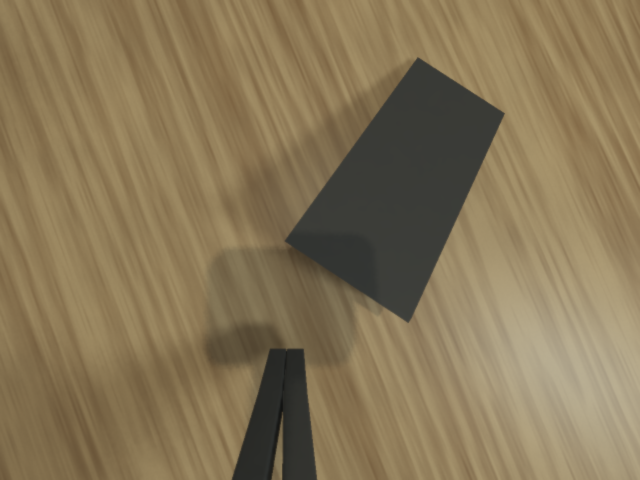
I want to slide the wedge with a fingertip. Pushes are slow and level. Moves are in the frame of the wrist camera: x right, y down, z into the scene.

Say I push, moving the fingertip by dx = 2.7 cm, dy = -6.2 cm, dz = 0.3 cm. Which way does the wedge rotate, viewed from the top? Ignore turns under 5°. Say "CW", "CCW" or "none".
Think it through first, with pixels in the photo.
The push goes from [287, 355] to [347, 215].
In the photo, it goes mostly up.
The center of mass is at [388, 201].
The push's line passes left of the center of mass.
Pushing up, left of the center of mass, turns it clockwise.
Answer: CW

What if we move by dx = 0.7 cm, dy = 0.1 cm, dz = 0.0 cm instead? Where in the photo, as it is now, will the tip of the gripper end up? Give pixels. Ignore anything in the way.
[303, 357]

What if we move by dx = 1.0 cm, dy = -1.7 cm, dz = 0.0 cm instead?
[310, 316]
